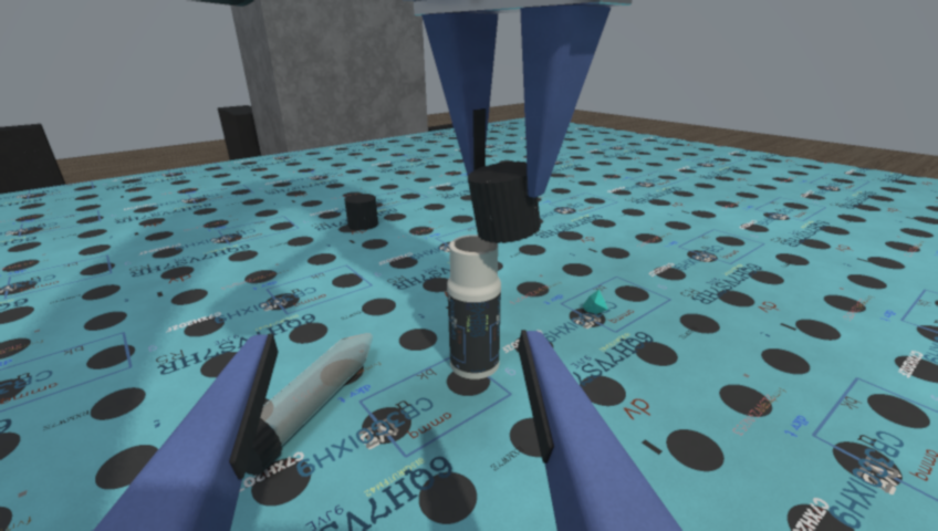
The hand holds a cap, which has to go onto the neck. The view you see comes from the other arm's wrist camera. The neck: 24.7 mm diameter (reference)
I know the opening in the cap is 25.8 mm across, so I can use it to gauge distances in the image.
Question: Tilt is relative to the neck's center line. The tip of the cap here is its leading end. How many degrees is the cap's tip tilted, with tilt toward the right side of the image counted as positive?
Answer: 9.2°
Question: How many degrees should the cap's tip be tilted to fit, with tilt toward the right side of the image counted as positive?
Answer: -9.2°
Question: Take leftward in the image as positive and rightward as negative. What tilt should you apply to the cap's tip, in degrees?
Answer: 9.2°
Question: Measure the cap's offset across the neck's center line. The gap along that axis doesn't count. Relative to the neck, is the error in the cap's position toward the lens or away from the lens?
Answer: Toward the lens
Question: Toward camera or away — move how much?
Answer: 7.7 mm away from the camera.
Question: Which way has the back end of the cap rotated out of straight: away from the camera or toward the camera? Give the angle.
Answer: Toward the camera, 1.9°
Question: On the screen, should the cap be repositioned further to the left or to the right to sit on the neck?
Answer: It should be repositioned further to the left.
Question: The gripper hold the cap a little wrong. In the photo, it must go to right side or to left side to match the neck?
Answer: Left side
